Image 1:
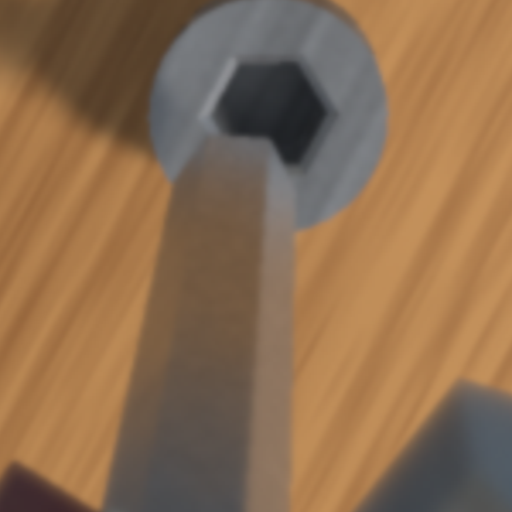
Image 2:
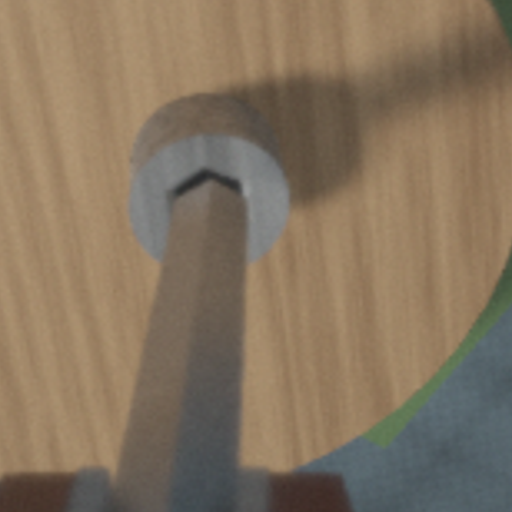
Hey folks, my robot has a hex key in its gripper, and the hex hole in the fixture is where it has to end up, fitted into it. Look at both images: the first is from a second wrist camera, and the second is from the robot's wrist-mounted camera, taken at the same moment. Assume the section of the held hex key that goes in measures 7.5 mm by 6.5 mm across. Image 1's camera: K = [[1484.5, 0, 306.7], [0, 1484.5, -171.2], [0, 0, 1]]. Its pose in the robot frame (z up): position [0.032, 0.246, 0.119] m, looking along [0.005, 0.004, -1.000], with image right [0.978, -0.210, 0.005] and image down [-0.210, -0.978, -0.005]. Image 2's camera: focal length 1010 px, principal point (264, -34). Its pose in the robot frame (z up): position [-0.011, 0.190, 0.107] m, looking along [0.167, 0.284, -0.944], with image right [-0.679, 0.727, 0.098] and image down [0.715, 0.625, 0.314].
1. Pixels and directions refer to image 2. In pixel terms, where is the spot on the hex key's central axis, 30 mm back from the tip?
(186, 425)
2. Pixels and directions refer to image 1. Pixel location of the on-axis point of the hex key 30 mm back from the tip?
(199, 484)
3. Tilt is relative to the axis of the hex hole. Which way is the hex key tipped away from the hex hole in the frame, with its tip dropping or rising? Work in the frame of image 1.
rising
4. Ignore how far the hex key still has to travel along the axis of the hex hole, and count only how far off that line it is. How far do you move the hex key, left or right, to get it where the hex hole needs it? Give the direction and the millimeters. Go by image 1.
1.9 mm right
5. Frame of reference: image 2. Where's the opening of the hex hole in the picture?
(209, 206)
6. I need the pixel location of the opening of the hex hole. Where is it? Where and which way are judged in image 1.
(268, 115)
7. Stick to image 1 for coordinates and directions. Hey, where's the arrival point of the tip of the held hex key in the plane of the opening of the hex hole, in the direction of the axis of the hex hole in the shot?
(239, 158)
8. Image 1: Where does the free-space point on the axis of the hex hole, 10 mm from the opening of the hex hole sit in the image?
(265, 147)
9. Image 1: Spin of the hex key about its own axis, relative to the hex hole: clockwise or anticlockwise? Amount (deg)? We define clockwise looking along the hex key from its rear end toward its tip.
Clockwise, 6 degrees
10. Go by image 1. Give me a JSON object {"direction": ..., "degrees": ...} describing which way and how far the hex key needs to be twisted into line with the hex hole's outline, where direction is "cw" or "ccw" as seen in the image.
{"direction": "ccw", "degrees": 6}
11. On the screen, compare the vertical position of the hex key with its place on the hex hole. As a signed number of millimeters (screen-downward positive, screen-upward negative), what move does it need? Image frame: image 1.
-2.8 mm
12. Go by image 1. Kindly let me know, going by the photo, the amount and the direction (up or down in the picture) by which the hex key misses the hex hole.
Down, 2.8 mm
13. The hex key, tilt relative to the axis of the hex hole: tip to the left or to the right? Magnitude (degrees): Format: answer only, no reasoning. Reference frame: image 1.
0 degrees
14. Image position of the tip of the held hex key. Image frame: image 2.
(212, 216)
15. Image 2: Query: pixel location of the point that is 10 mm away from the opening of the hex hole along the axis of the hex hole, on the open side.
(215, 268)
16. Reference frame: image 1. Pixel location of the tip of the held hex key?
(234, 184)
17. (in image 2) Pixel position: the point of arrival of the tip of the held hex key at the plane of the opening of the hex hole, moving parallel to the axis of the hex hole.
(208, 175)
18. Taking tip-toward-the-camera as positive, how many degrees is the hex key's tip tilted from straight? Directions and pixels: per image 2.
-9 degrees
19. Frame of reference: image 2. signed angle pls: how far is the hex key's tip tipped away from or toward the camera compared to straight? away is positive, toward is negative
+9°
